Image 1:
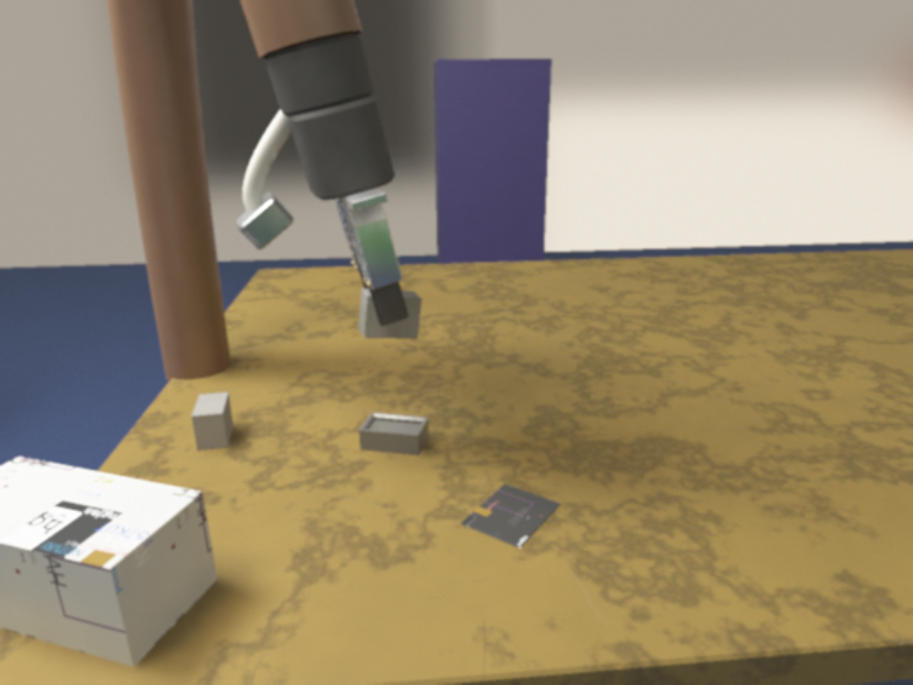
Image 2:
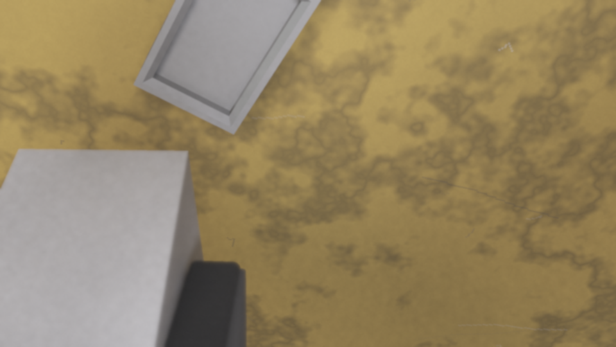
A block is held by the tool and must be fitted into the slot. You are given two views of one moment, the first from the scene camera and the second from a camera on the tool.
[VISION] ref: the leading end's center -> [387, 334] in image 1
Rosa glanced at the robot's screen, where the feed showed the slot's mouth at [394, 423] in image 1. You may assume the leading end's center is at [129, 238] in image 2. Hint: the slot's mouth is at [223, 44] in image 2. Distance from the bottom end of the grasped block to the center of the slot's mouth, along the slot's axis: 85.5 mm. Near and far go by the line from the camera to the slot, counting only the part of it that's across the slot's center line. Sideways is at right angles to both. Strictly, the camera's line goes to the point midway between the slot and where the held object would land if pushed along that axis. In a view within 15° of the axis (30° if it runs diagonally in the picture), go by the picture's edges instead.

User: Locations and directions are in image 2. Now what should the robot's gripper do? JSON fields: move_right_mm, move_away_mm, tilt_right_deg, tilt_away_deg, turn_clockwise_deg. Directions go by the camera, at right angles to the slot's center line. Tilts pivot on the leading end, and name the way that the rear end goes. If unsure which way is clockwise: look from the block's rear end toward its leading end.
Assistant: {"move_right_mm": 7.4, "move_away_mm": 0.7, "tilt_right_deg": -4, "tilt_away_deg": -7, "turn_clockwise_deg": 30}
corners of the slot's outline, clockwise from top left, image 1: [374, 414], [422, 419], [414, 432], [364, 428]
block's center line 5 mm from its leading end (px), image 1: [388, 328]
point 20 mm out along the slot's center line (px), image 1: [393, 402]
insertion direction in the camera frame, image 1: [0.01, 0.94, 0.35]
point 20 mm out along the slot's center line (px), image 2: [214, 77]
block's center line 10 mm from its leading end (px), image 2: [118, 285]
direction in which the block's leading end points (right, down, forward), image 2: [-0.02, -0.71, 0.70]
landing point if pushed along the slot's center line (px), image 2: [199, 33]
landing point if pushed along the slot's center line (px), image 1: [392, 427]
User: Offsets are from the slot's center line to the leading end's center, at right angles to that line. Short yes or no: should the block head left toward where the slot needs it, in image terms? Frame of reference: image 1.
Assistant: No
